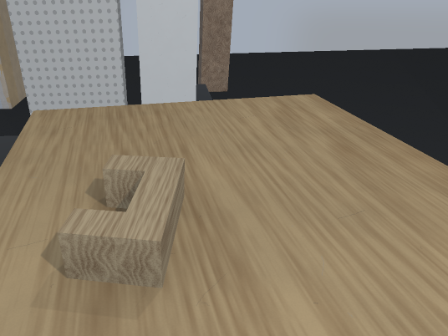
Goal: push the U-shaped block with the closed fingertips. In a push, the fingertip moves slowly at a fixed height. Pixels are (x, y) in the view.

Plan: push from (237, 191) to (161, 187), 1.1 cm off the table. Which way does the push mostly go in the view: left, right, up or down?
left

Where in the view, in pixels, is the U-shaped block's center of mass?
(140, 211)

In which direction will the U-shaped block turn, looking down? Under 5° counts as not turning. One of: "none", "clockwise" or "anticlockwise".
anticlockwise
